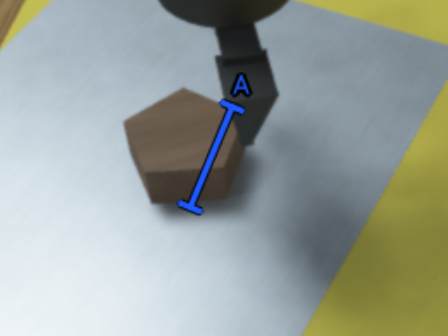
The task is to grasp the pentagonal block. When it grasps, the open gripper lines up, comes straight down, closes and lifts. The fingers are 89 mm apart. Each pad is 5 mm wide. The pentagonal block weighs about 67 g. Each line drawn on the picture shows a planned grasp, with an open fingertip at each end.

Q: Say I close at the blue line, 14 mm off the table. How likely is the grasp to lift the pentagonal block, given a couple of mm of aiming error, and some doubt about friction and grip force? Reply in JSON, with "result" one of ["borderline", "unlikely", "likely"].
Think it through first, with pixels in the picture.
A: Open fingertips: [190, 207] and [232, 106]
Way in: clear.
The fingers overlap it by 15 mm from their tips.
Width at the pads: 57 mm
Once gripped, the pads press on it about 20° from head-on.
Weight: about 67 g
Center of mass: [186, 147], 18 mm horizontally from the middle of where it's gripped
The pads can hold that.
Answer: {"result": "likely"}
